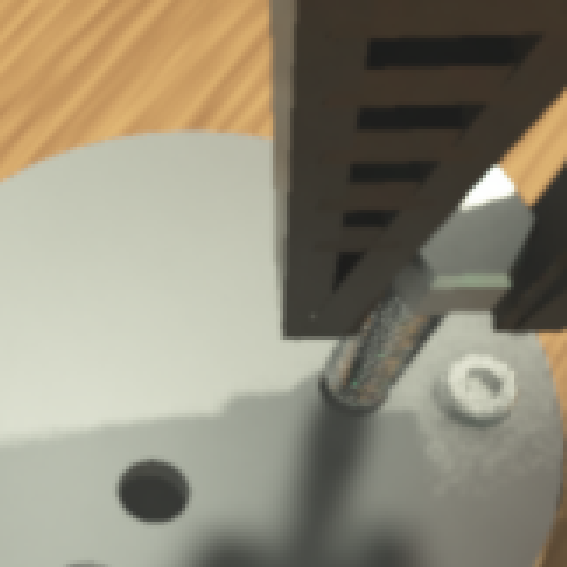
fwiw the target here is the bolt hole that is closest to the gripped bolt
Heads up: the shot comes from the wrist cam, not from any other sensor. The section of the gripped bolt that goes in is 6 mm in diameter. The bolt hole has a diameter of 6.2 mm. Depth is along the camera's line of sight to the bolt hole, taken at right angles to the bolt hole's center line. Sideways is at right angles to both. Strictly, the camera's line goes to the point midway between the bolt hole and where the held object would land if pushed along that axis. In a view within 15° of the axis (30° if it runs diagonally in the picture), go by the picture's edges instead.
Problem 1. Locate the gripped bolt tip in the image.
(358, 374)
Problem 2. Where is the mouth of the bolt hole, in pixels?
(353, 385)
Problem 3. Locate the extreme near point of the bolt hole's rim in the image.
(342, 413)
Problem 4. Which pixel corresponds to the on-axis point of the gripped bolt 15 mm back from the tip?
(408, 302)
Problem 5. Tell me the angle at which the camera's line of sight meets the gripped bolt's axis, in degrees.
25
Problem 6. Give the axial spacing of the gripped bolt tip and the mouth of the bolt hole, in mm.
3.1
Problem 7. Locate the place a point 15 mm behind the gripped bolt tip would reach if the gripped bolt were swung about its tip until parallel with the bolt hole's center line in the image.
(403, 267)
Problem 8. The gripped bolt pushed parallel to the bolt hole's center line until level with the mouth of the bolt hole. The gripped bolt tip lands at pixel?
(350, 393)
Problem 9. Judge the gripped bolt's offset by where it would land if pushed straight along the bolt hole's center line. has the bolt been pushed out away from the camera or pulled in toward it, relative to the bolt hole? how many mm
pulled in toward the camera, 0.9 mm
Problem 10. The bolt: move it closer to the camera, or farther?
Farther
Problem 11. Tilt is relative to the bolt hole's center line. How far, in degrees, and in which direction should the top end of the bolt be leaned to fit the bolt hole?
5° to the left
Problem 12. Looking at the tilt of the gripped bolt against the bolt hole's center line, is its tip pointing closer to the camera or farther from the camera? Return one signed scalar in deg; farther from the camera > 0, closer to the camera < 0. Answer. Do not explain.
+11
